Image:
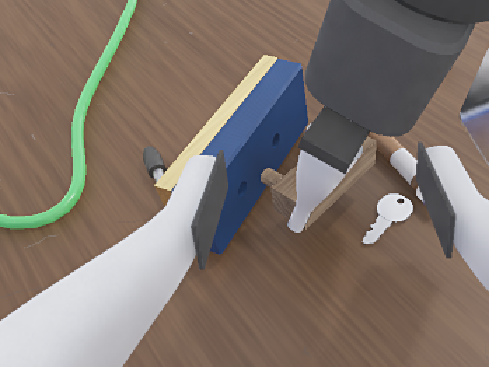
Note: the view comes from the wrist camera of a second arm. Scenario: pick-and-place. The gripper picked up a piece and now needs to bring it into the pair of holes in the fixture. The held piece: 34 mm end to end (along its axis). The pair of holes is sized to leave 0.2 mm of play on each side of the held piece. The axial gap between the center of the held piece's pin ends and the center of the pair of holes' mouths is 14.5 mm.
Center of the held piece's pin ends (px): [289, 154]
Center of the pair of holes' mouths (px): [259, 164]
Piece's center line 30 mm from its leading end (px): [335, 179]
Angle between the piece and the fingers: 71°
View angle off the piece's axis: 59°
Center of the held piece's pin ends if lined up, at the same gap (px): [284, 170]
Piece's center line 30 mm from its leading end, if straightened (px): [343, 169]
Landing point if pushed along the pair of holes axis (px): [265, 148]
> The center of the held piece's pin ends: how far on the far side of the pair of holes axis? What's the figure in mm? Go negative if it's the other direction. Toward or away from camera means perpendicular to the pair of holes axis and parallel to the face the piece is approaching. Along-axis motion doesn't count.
1.3
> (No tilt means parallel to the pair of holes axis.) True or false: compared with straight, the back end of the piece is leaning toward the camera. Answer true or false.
true
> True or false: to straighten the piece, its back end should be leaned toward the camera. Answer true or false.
false
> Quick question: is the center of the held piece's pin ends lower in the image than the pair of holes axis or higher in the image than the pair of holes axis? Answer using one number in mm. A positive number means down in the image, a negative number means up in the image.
-8.7
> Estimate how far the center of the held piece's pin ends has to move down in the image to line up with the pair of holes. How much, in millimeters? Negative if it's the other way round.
8.7
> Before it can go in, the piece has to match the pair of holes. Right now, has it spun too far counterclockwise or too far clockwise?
clockwise
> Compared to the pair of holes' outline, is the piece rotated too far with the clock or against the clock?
with
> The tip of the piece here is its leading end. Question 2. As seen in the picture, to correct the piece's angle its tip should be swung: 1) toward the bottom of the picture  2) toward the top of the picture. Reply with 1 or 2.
1
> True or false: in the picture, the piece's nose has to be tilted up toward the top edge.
False
